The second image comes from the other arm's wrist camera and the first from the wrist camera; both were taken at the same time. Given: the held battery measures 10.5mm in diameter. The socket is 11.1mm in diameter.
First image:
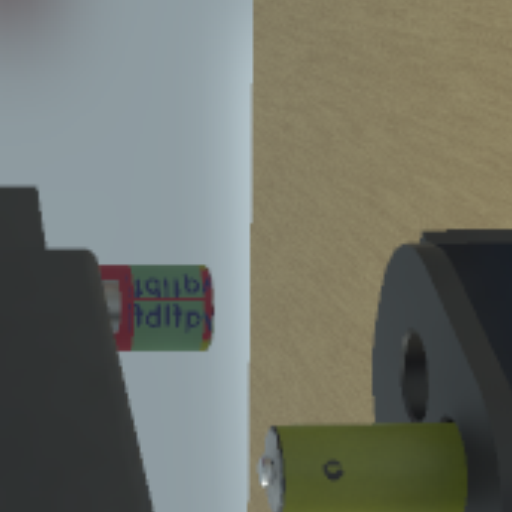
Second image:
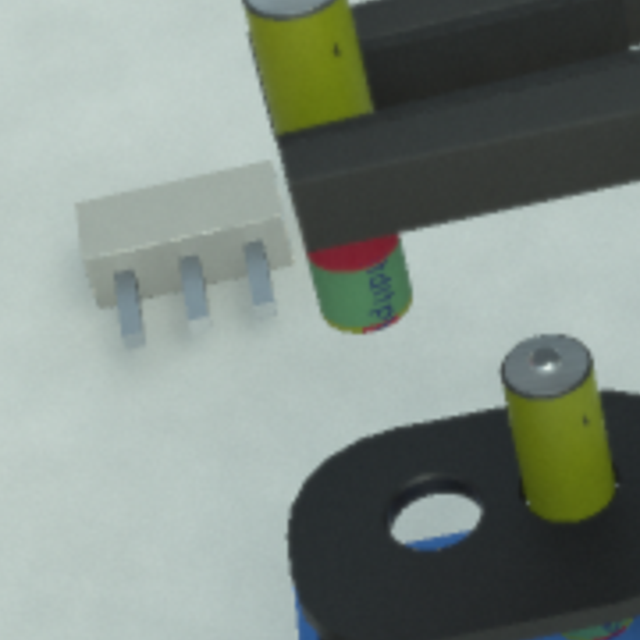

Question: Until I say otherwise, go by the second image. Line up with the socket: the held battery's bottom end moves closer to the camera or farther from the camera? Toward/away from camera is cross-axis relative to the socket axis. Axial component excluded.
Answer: Closer
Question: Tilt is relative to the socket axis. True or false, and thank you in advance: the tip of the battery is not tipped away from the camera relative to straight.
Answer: True
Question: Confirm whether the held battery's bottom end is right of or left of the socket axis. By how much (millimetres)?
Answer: Left, 1.6 mm
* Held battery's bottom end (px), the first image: (207, 307)
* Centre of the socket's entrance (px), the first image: (413, 376)
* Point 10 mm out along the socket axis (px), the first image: (331, 378)
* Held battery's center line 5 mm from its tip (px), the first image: (166, 307)
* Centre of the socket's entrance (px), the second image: (433, 510)
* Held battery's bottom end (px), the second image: (367, 304)
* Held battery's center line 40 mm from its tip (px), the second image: (299, 18)
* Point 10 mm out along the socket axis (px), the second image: (419, 452)
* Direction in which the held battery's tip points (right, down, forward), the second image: [0.06, 0.73, 0.68]
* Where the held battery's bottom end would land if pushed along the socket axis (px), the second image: (405, 456)
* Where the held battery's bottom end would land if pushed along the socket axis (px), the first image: (420, 303)
